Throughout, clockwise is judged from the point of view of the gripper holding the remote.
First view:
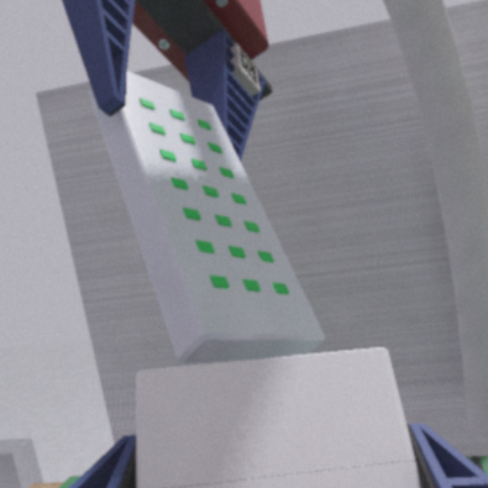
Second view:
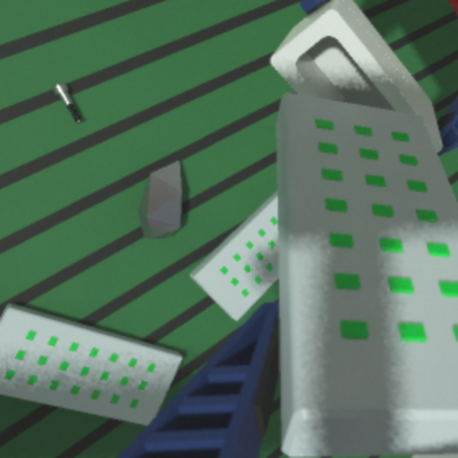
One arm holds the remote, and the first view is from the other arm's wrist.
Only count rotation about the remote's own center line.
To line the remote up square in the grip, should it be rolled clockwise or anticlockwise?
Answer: anticlockwise
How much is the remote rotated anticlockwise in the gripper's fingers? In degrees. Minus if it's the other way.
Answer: -19
